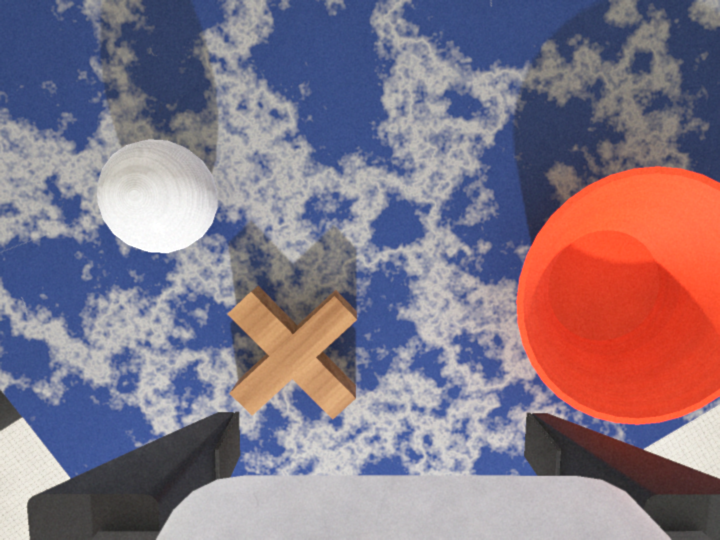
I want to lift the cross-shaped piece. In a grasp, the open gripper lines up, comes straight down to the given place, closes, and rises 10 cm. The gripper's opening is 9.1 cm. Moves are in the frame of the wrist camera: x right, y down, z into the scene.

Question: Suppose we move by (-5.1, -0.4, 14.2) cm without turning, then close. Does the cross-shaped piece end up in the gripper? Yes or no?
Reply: Yes

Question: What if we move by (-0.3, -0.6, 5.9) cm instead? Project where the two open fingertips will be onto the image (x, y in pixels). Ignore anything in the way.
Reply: (267, 374) and (473, 375)

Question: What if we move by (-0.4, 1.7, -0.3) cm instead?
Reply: (224, 491) and (514, 491)

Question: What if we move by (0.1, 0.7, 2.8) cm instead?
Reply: (261, 425) and (502, 426)

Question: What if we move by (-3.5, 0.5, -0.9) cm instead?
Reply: (115, 459) and (419, 460)

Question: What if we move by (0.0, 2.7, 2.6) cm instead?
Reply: (257, 482) and (501, 482)

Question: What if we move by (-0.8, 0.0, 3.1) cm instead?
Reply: (239, 406) and (477, 406)

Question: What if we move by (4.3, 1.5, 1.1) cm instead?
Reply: (375, 467) and (639, 467)
